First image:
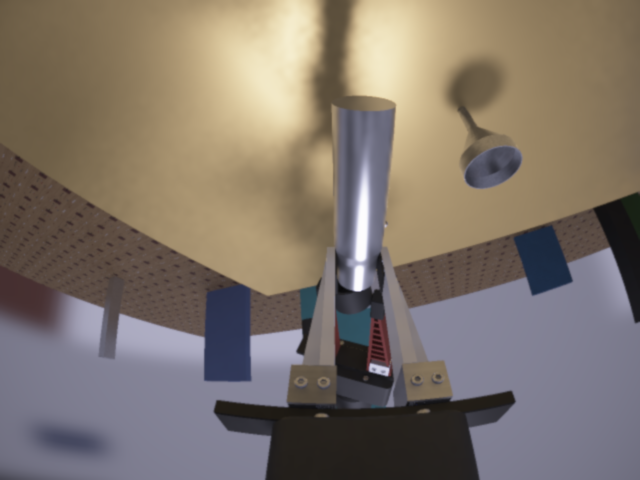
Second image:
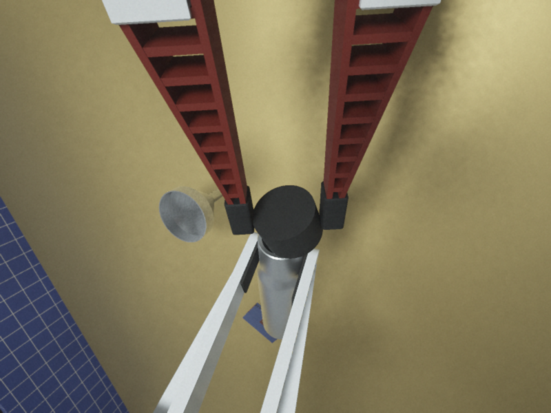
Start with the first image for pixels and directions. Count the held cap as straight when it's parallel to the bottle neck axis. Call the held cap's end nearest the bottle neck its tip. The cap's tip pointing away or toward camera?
away

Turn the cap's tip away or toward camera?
toward

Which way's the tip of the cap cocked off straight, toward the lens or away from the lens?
Away

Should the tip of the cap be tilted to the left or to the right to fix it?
The tip should be tilted to the right.

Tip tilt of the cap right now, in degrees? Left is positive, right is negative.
+15°

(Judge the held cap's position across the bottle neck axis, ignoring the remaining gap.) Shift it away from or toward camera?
Toward

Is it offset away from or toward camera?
Away

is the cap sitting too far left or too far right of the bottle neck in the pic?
too far left

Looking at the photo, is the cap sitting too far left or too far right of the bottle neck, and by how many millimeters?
Too far left, 5.3 mm

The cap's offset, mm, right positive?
-5.3 mm
